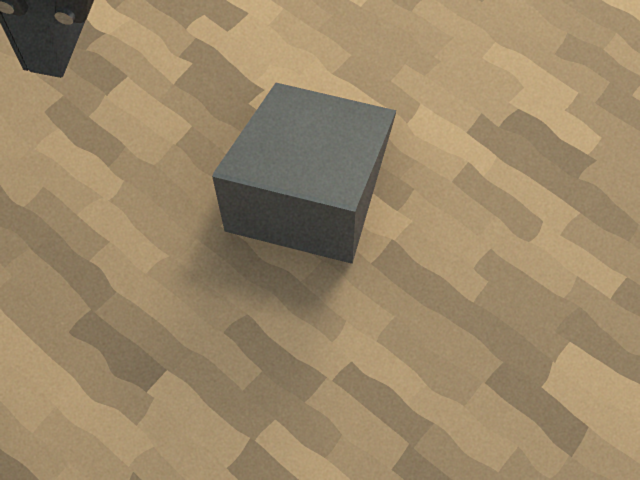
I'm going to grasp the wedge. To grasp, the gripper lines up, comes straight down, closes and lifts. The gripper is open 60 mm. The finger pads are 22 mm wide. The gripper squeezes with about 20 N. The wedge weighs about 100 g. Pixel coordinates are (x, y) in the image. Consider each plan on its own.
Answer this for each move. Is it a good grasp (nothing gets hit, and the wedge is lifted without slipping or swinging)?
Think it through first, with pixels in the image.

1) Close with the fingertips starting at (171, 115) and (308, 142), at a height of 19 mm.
Way in: a finger hits the wedge at (307, 150).
Answer: No

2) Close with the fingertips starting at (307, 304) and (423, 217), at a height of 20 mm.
Way in: clear.
The fingers overlap it by 30 mm from their tips.
They meet a corner or a slope.
That's too steep for friction to hold.
Answer: No
